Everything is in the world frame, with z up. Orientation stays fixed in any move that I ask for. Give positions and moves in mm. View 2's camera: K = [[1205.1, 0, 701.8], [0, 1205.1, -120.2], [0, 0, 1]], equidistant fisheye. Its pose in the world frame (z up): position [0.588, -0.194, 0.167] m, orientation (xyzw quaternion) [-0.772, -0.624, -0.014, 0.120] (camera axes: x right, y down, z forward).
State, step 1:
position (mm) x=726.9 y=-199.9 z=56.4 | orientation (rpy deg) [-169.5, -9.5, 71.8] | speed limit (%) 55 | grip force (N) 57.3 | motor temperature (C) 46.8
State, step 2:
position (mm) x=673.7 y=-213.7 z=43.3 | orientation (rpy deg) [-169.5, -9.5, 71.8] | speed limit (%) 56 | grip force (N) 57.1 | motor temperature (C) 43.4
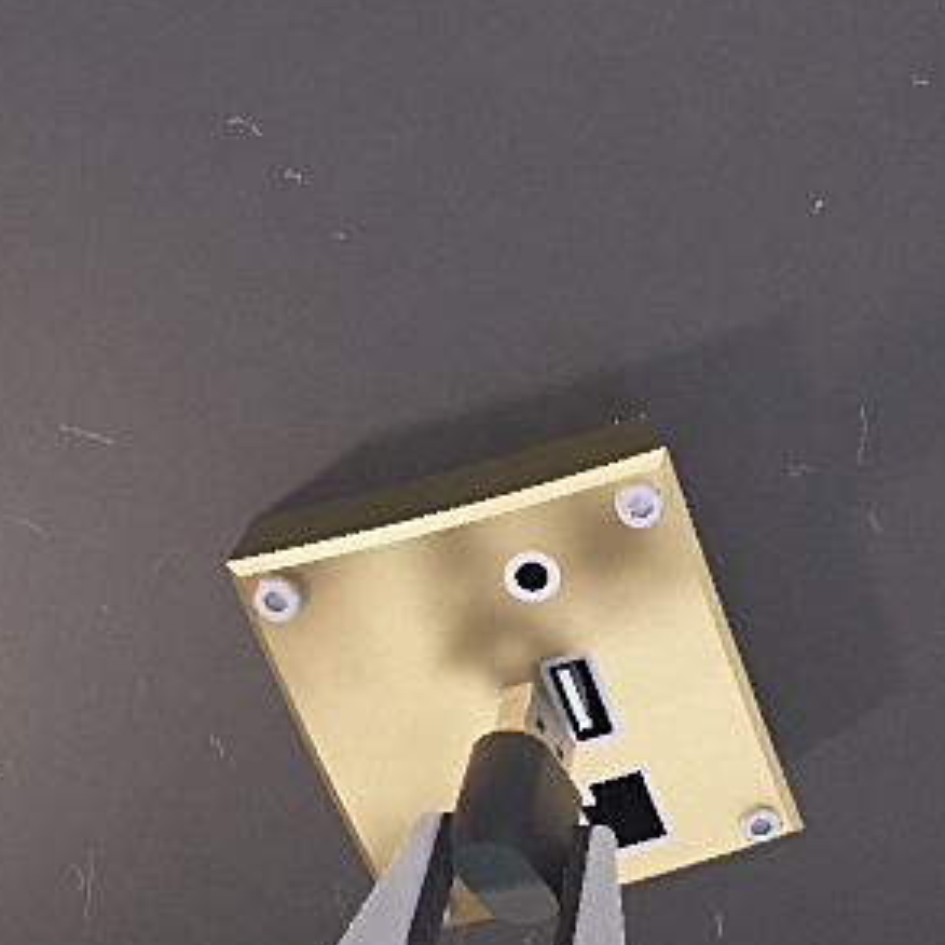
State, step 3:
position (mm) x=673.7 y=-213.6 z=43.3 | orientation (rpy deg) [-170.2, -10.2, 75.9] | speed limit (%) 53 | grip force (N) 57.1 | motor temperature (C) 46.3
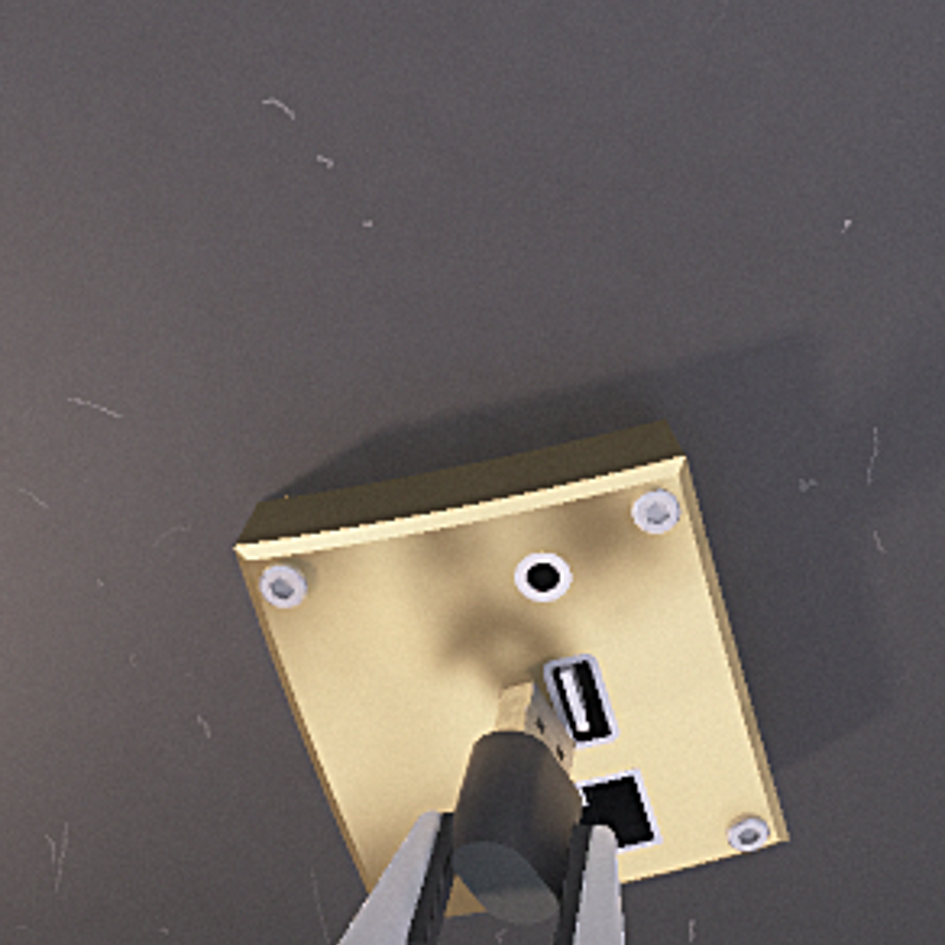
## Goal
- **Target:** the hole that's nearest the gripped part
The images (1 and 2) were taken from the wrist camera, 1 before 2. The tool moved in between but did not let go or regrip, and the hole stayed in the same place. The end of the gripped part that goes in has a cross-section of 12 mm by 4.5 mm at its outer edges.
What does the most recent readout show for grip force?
57.1 N

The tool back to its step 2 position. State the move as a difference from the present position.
x=0.0 y=-0.1 z=0.0

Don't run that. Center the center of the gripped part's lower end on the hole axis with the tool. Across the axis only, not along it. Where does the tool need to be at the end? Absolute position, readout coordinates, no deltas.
x=674.4 y=-208.0 z=43.3
